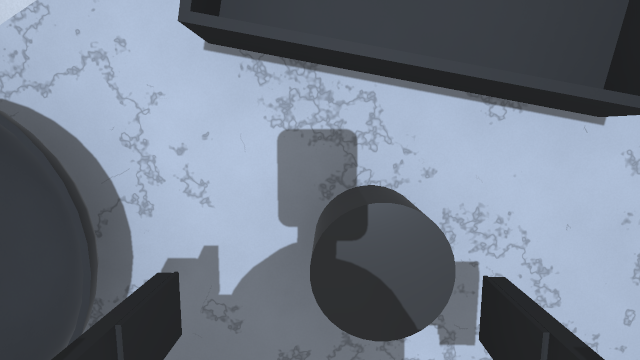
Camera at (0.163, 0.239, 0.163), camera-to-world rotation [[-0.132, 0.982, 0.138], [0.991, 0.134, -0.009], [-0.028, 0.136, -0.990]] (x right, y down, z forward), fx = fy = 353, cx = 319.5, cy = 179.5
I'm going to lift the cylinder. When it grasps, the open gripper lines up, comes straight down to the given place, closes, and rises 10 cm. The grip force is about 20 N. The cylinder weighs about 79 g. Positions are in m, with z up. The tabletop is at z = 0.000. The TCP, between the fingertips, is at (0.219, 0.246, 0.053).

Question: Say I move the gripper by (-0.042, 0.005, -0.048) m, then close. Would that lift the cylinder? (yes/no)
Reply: no
